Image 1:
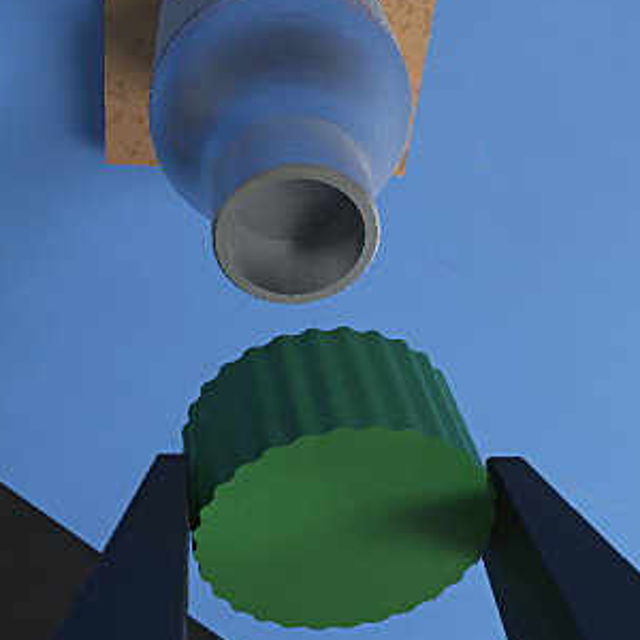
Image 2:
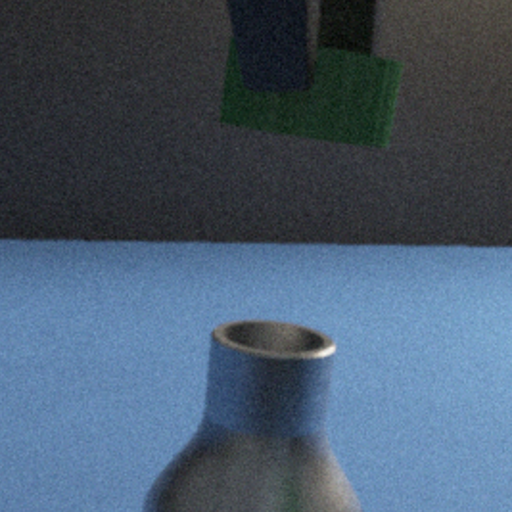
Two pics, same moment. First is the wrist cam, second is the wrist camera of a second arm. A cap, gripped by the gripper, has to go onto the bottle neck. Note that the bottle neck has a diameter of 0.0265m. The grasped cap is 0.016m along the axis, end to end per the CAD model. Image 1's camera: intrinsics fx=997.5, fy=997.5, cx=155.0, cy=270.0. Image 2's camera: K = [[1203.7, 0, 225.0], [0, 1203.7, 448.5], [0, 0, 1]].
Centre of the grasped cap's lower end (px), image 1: (317, 433)
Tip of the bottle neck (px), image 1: (295, 239)
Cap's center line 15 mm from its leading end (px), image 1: (342, 529)
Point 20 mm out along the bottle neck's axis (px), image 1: (306, 315)
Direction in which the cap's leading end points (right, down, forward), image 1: [-0.05, -0.58, 0.82]
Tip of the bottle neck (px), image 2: (273, 336)
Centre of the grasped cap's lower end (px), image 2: (303, 134)
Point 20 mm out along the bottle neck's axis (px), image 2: (283, 243)
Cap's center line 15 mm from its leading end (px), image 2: (315, 55)
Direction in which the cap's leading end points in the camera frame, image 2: [-0.14, 0.95, 0.29]
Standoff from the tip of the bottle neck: 42.1 mm
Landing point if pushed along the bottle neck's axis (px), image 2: (280, 338)
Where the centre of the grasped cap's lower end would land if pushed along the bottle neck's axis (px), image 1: (293, 248)

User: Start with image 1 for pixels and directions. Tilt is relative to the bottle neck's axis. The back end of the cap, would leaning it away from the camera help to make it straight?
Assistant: No

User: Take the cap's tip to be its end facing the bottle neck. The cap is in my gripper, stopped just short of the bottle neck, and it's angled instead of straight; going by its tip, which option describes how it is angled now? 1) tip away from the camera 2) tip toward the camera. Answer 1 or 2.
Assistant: 2

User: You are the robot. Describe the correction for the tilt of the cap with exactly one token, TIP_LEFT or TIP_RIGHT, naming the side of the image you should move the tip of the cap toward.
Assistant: TIP_RIGHT

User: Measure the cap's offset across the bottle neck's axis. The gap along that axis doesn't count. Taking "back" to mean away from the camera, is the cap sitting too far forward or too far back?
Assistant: too far back

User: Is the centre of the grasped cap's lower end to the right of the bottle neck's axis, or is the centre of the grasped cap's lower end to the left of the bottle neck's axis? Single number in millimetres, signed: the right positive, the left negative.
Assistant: -0.6
